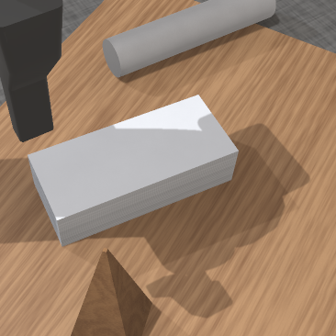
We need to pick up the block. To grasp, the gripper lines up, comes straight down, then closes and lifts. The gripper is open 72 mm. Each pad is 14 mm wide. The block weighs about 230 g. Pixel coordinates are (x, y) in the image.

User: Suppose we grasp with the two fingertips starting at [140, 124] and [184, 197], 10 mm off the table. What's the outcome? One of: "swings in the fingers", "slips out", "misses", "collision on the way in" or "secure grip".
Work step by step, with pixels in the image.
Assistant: Way in: clear.
The fingers overlap it by 24 mm from their tips.
Width at the pads: 56 mm
Once gripped, the pads press on it head-on.
Weight: about 230 g
Center of mass: [132, 167], 24 mm horizontally from the middle of where it's gripped
The pads can hold that.
Answer: secure grip
